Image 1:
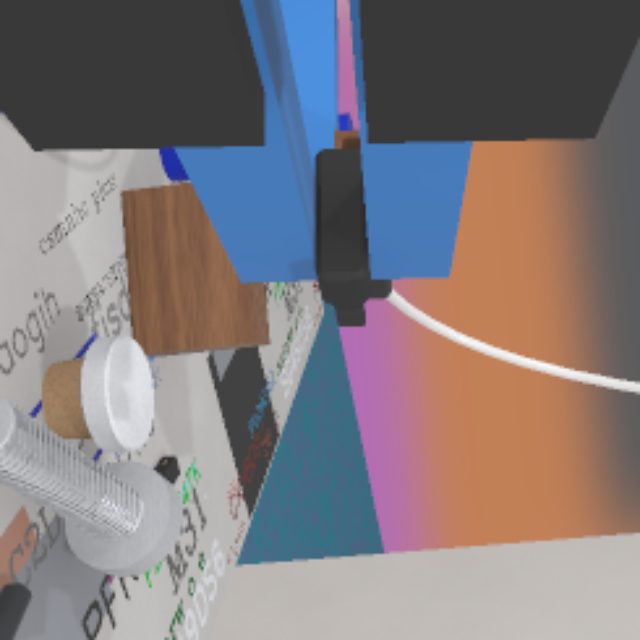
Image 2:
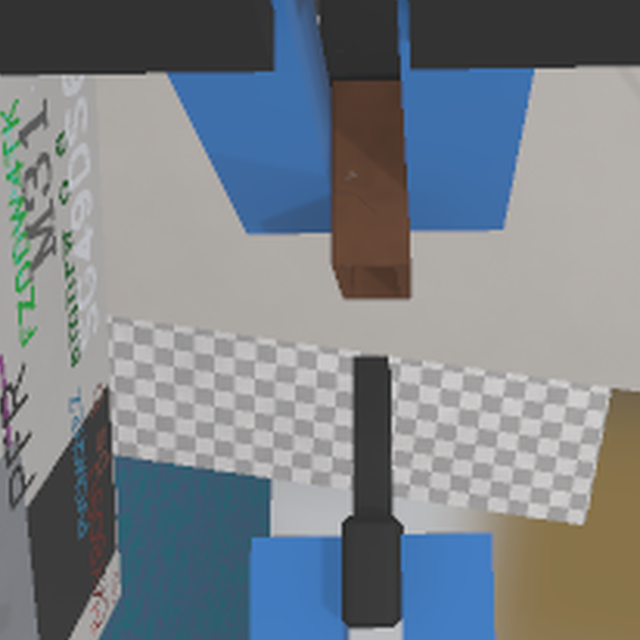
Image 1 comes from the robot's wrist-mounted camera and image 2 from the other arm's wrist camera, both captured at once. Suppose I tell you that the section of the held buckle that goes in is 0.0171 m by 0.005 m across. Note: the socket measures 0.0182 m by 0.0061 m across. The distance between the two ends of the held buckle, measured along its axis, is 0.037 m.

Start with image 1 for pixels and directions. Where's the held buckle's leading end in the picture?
[351, 285]
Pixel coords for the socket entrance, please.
[358, 179]
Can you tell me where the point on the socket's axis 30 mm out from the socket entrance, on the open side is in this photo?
[351, 107]
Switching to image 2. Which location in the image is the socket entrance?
[374, 283]
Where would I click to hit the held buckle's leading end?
[372, 363]
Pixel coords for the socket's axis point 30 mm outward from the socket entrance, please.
[376, 522]
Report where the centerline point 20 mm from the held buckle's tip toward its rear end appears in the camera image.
[373, 502]
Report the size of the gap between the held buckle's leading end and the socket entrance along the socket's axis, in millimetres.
6.8
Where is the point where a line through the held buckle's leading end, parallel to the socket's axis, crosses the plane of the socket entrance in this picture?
[371, 317]
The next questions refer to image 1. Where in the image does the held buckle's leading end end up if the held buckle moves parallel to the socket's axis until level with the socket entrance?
[352, 296]
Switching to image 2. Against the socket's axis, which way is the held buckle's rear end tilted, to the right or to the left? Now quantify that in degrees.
0°
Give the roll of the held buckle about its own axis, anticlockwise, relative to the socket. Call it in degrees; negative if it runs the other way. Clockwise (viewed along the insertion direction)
0
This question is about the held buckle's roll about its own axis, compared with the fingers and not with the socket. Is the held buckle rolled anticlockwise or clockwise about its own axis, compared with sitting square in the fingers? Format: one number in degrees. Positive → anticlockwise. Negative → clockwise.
0
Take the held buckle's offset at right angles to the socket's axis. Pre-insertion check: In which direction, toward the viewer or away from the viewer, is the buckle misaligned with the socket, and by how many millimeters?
Away from the viewer, 23.9 mm
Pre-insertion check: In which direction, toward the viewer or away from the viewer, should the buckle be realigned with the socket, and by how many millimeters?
Toward the viewer, 23.9 mm
